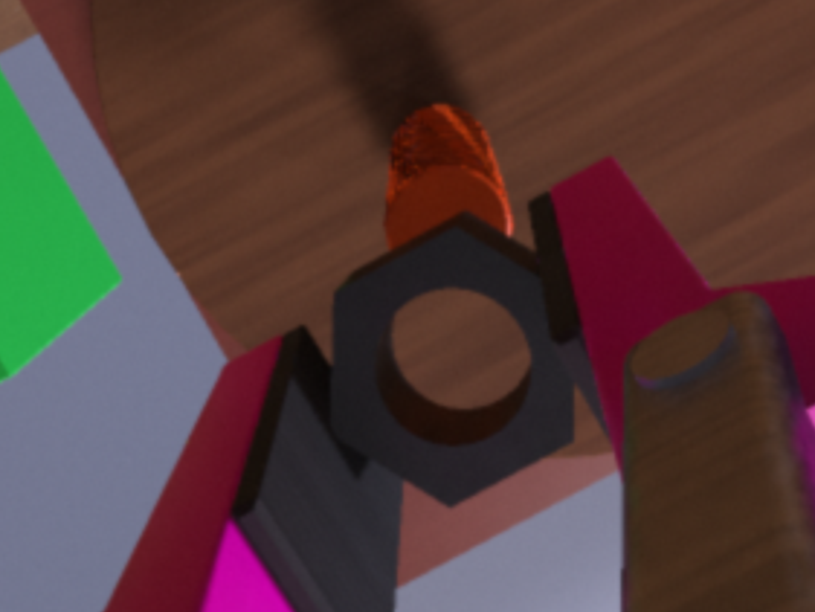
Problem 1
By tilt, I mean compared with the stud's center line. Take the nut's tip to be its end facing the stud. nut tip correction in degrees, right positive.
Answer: -6

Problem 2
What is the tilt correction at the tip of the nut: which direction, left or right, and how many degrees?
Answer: Left, 6°

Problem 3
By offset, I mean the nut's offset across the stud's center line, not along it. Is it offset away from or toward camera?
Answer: Away

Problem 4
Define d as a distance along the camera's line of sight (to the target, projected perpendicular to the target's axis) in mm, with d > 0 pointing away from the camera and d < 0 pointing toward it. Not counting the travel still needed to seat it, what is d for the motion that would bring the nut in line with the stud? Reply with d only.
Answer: -6.4

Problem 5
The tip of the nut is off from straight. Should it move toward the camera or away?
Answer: toward

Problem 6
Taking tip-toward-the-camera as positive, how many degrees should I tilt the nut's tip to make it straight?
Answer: 7 degrees
